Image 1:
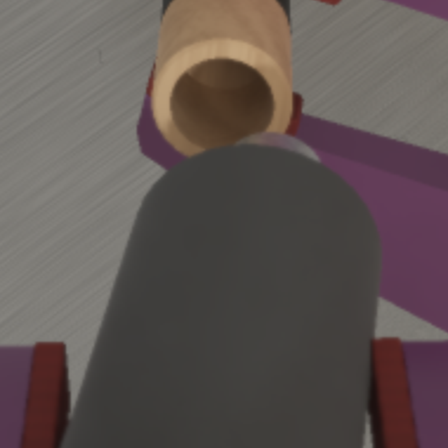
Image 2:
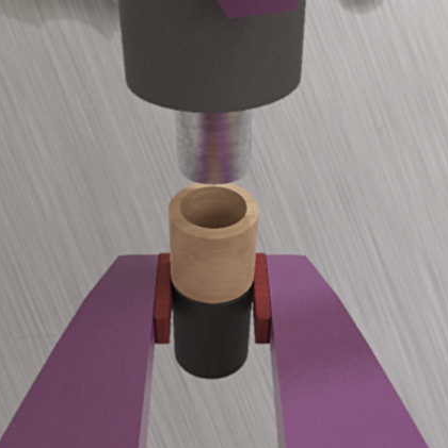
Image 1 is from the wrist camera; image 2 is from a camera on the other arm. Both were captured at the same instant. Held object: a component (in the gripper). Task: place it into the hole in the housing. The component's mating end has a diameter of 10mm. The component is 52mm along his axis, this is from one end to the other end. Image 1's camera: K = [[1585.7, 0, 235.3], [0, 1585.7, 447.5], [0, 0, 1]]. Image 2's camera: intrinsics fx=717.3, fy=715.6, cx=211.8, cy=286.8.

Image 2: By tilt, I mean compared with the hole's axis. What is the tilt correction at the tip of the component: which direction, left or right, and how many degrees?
Left, 2°

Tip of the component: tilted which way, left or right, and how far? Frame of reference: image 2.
2° to the right

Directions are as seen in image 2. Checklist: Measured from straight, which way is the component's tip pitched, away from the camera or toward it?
The tip is pitched 6° toward the camera.

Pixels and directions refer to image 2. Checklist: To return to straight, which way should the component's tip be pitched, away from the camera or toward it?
The tip should be pitched 6° away from the camera.

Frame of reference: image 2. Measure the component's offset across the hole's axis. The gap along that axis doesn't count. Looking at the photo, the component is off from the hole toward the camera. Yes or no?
Yes

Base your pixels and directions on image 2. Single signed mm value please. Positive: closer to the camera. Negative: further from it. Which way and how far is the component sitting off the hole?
5.1
